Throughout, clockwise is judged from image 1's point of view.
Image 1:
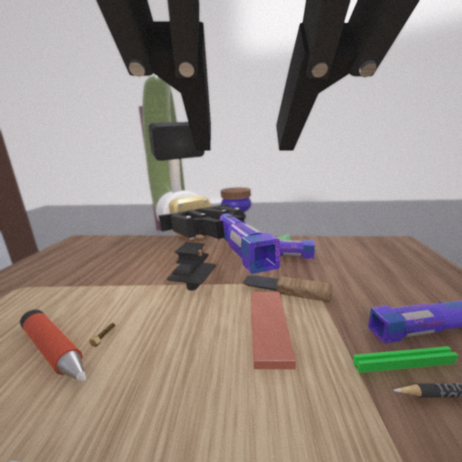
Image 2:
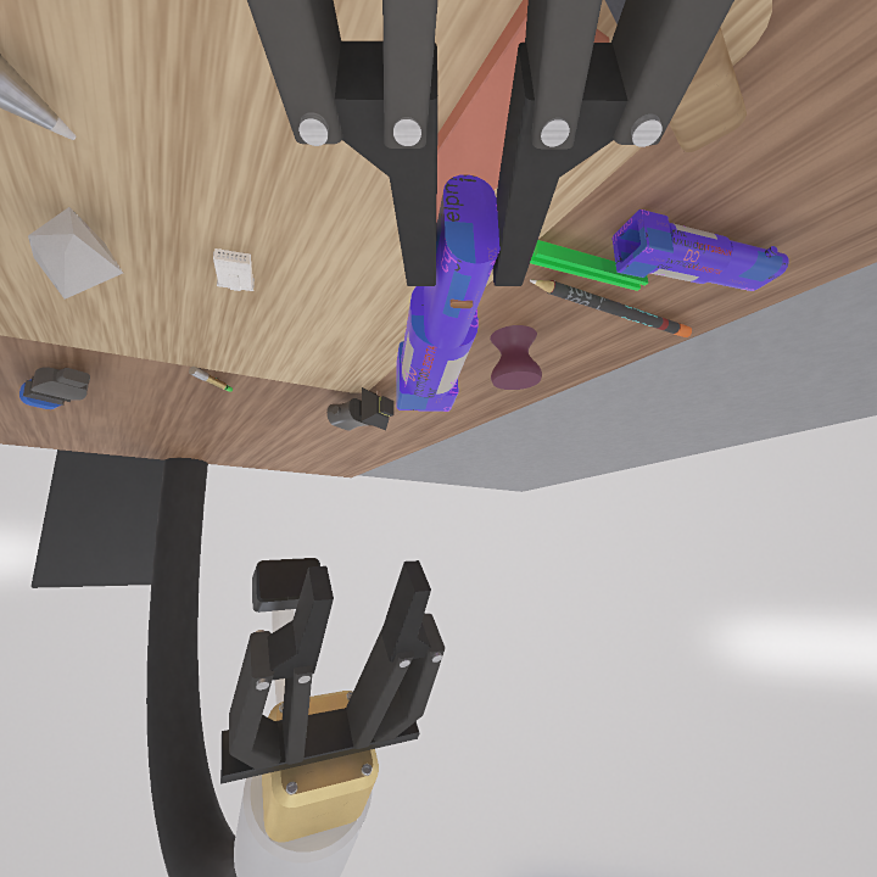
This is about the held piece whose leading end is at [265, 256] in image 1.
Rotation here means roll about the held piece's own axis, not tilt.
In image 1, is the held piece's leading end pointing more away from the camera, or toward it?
Toward
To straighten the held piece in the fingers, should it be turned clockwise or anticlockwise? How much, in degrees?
Anticlockwise, 1°
